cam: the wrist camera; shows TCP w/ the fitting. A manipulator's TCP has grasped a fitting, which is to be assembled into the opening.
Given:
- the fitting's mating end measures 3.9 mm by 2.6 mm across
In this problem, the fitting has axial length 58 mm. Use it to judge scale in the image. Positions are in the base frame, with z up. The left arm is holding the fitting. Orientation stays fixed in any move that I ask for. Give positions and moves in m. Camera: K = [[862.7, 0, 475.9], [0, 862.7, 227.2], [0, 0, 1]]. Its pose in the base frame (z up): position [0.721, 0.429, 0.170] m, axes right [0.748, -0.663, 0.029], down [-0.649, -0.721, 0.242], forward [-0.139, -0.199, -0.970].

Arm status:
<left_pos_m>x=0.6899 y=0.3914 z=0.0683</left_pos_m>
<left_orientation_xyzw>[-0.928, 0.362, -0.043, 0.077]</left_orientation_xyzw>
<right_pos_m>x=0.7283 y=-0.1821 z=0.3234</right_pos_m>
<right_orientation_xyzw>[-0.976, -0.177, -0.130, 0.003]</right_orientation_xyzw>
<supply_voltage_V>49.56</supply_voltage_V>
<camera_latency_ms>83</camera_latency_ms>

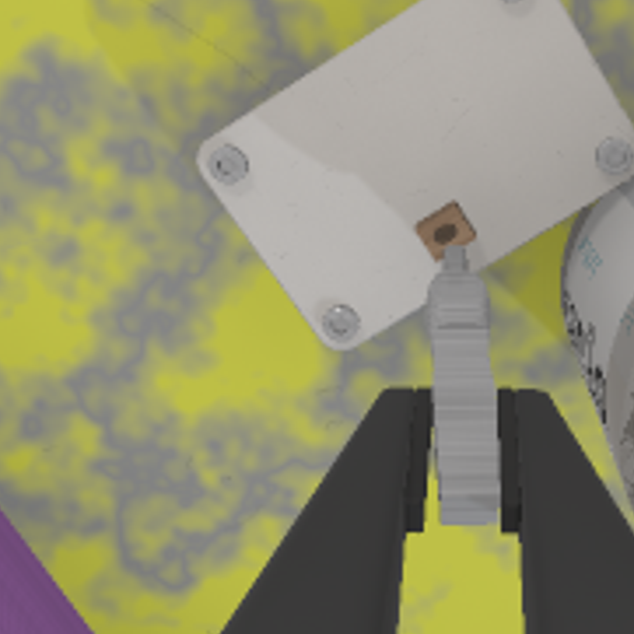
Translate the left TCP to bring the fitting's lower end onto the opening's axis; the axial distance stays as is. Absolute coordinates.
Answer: x=0.6905 y=0.3943 z=0.0683
